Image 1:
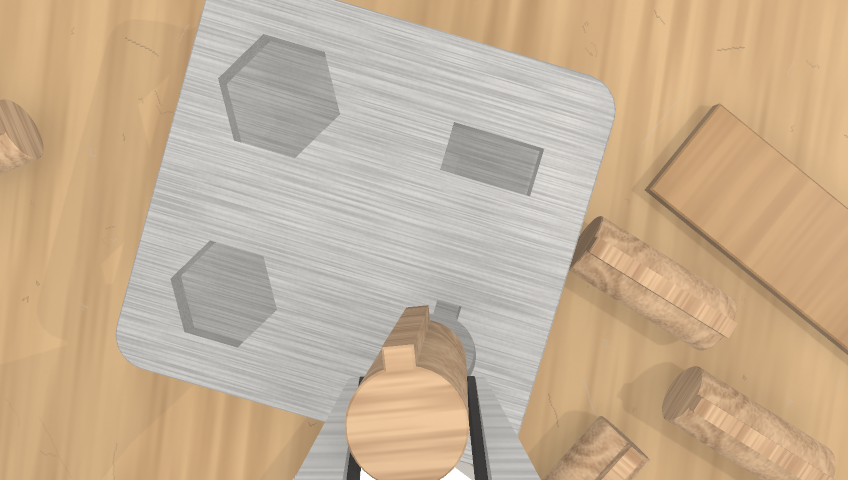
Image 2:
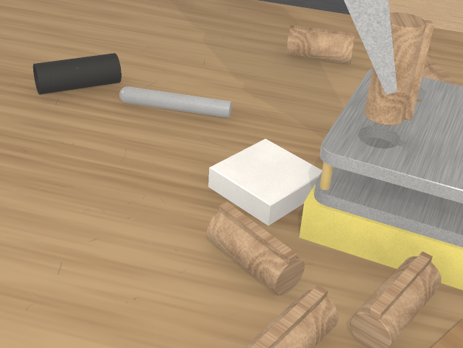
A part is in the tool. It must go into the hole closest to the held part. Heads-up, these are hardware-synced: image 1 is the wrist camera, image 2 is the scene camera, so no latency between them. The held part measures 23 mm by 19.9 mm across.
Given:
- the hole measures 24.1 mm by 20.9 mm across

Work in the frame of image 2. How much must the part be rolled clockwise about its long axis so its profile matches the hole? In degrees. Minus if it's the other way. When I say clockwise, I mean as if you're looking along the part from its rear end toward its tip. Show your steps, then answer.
Across its tip, its midline runs from (360, 114) to (407, 117)
Matched to the hole, that would run from (361, 110) to (407, 121)
So it's rolled about 23° counterclockwise
Final answer: 23
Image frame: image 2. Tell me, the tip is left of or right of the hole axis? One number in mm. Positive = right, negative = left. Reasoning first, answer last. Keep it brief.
Tip at (384, 115), hole at (379, 136)
Gap along the axis ≈ 10.7 mm
Pushed straight in, it lands at (380, 134)
Its miss has a component of 0.9 px right
Scale that way ≈ 2.05 px/mm
Offset = 0.9 / 2.05 = 0.4 mm
Final answer: 0.4
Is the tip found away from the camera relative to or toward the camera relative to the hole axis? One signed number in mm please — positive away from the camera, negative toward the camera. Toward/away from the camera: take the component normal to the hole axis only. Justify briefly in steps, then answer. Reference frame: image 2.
Image 2: tip at (384, 115), hole at (379, 136)
Image 1: tip at (423, 362), hole at (433, 355)
Let g be the gap along the axis, d the offset away from image 2's camera, and s the offset to the right in image 2
s ≈ 0.4 mm
In image 2 it looks 10.5 mm out along the axis: 0.86 g + 0.51 d = 10.5
In image 1 it looks -2.4 mm across the axis (right is positive): -0.99 d + 0.17 s = -2.4
Solving: g = 10.7 mm, d = 2.5 mm
Final answer: 2.5
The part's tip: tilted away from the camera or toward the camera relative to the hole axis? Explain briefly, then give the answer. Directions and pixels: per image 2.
If it were straight, the part would be seen about 61° from end-on
It's seen about 64° from end-on
Its rear end leans 64 - 61 = 3° away from the camera, so its tip points toward the camera
Final answer: toward
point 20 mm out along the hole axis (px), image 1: (434, 375)
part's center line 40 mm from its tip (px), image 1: (410, 411)
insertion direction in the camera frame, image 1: [0.00, -0.05, 1.00]
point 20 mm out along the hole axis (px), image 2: (386, 101)
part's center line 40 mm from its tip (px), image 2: (400, 38)
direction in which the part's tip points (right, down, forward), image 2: [-0.08, 0.84, 0.53]
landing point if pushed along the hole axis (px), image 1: (424, 352)
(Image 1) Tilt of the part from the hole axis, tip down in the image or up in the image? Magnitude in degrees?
down, 1°
